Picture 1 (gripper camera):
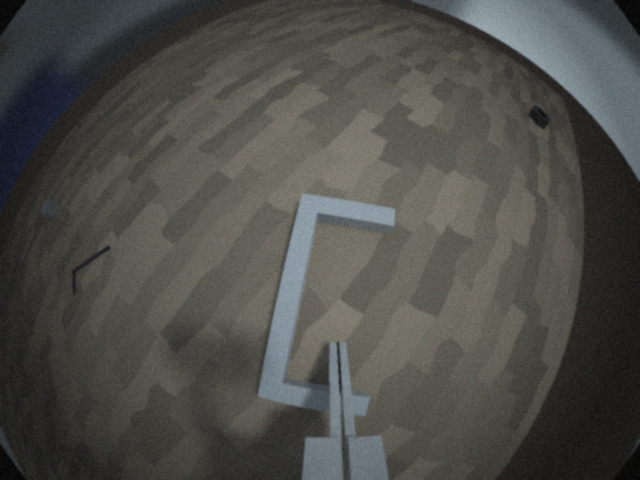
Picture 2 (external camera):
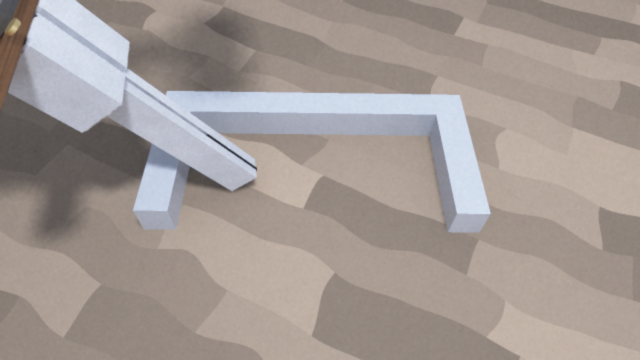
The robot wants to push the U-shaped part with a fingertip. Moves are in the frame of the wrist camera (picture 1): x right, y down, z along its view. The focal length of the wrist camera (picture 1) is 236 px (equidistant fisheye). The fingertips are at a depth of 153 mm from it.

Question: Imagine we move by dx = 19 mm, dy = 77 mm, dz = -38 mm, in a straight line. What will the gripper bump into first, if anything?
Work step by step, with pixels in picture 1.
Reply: Path of the gripper's tip: (337, 349) to (363, 456)
Height above the table: 5 mm to 15 mm
After 15 mm, a finger hits the U-shaped part at (334, 393).
Answer: The U-shaped part
